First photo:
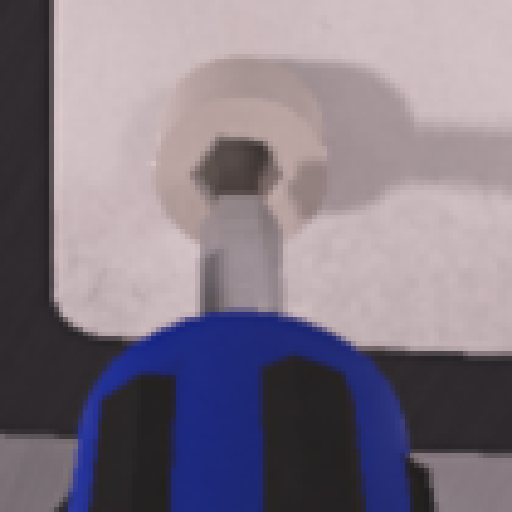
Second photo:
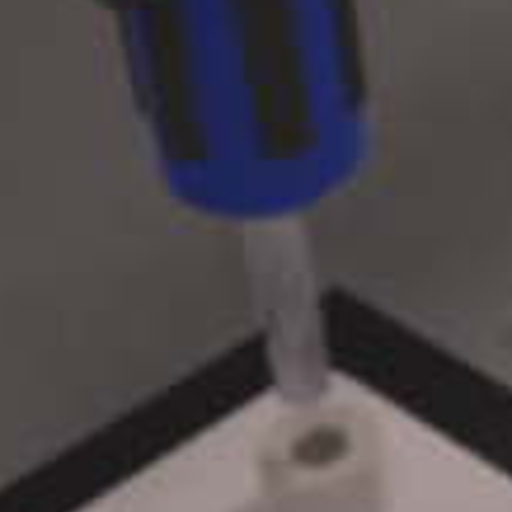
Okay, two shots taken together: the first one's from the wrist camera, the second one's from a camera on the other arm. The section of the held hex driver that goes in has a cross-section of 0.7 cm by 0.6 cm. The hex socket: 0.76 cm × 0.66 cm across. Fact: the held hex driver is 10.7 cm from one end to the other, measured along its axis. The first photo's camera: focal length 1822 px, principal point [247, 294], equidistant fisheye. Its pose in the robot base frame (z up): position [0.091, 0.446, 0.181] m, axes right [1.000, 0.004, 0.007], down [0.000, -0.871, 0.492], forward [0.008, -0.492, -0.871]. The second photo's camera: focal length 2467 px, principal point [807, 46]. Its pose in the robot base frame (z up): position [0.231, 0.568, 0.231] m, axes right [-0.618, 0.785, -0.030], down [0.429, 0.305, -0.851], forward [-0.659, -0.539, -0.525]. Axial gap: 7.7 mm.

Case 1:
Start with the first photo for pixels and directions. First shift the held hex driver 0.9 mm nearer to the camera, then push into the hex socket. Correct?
No. Roll the held hex driver 3° clockwise, as seen from its rear end. Then make that move, and push it straight in.
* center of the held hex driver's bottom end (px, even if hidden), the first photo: [240, 224]
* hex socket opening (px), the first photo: [240, 176]
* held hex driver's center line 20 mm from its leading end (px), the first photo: [241, 345]
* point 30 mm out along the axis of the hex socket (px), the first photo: [242, 351]
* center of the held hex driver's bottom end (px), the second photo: [304, 392]
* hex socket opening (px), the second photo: [317, 444]
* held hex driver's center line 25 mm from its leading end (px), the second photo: [274, 222]
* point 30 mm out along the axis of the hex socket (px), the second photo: [282, 244]
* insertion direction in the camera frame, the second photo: [0.03, 0.85, 0.53]
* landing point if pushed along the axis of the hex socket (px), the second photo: [313, 441]
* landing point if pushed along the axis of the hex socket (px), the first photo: [240, 185]
